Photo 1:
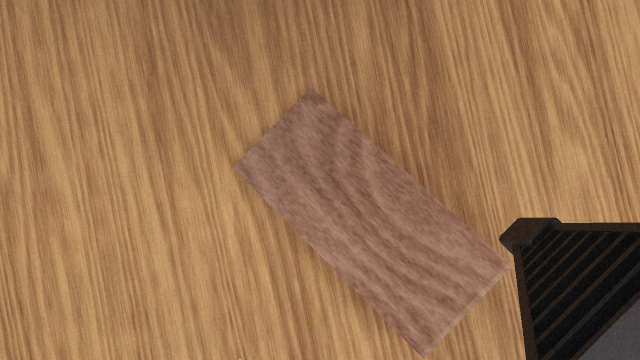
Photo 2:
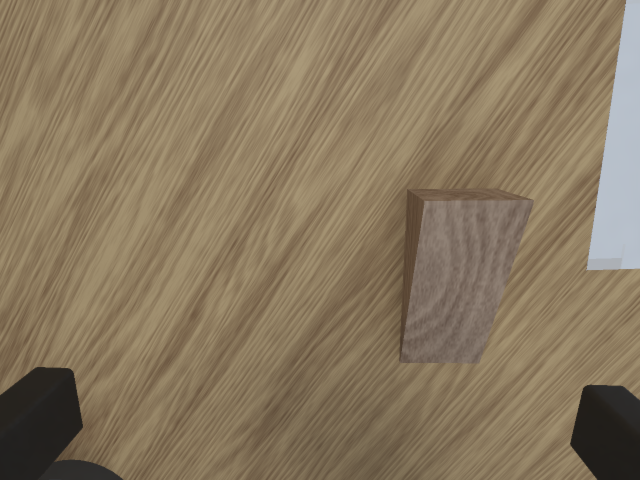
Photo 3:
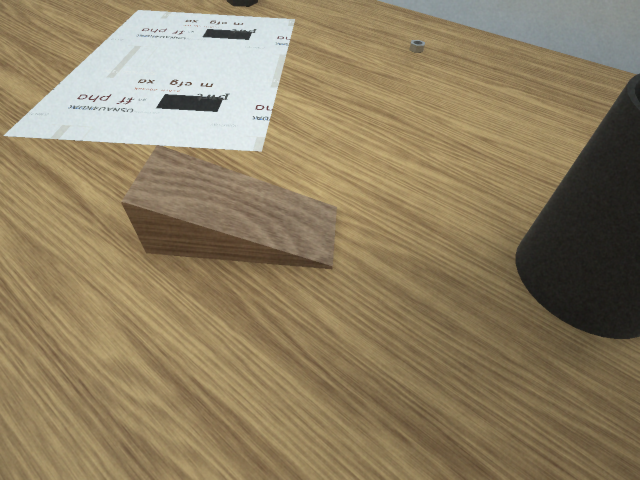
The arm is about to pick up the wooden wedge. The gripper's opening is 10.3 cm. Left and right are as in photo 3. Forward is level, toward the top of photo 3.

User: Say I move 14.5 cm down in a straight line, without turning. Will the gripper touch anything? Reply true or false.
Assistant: true
